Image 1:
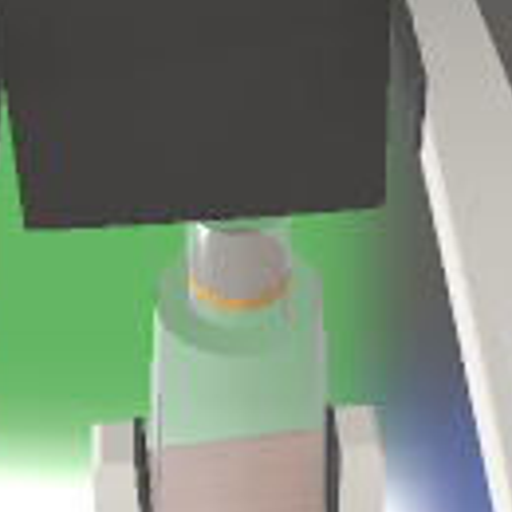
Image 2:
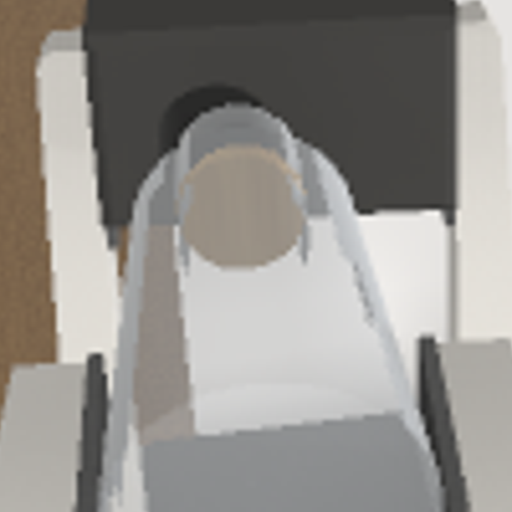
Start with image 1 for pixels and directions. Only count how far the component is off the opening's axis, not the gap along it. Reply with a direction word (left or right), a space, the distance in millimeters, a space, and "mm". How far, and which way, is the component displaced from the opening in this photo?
left 2.1 mm
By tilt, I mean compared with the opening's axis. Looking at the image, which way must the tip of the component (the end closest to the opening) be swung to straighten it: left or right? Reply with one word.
left
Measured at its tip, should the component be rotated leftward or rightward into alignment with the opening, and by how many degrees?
Leftward, 2°
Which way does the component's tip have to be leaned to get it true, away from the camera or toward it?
Away
